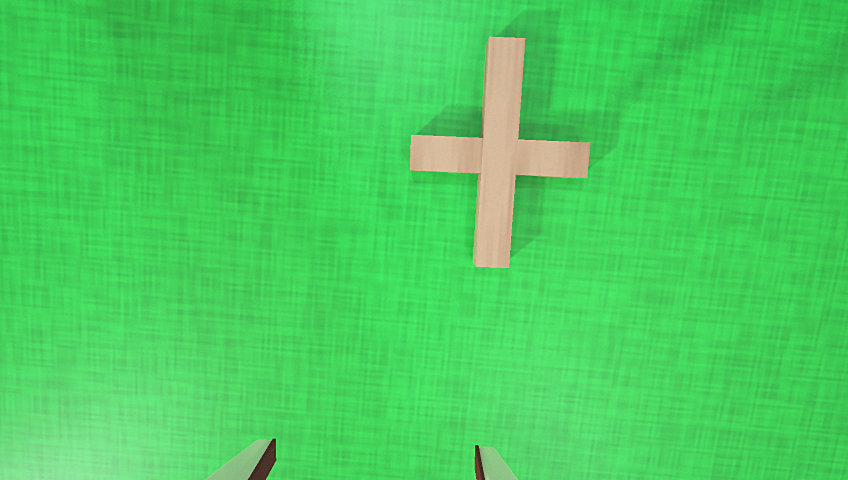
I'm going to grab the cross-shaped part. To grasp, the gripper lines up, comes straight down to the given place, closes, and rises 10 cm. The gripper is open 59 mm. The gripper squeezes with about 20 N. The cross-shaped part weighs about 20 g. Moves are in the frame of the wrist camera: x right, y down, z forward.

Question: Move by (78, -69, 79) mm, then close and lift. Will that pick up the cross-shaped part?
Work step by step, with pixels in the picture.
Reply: Open fingertips: (494, 225) and (617, 229)
Their height above the table: 4 mm
Way in: a finger hits the cross-shaped part at (496, 220).
Answer: No.

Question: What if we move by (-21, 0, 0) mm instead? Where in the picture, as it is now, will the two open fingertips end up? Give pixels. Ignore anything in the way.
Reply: (205, 449) and (403, 455)

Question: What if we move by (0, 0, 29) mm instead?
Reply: (303, 411) and (465, 416)

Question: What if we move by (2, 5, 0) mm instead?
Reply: (282, 465) and (480, 472)

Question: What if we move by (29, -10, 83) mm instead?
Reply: (392, 347) and (513, 350)

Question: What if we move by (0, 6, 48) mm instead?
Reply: (316, 406) and (460, 410)

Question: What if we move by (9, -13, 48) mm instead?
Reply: (338, 362) and (482, 366)

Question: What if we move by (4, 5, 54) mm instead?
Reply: (330, 400) and (470, 404)
